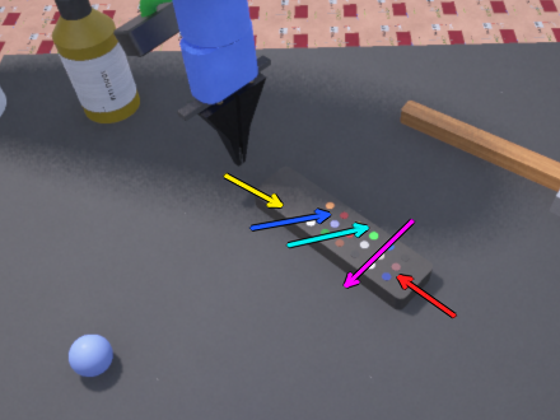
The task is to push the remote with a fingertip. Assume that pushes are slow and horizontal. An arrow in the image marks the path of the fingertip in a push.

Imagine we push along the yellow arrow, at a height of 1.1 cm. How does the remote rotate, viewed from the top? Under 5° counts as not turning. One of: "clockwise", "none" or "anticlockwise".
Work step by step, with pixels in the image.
The push goes from [226, 175] to [280, 205].
In the image, it goes mostly right.
The center of mass is at [338, 232].
The push's line passes through the center of mass.
Pushing right, through the center of mass, slides it with almost no turn.
Answer: none
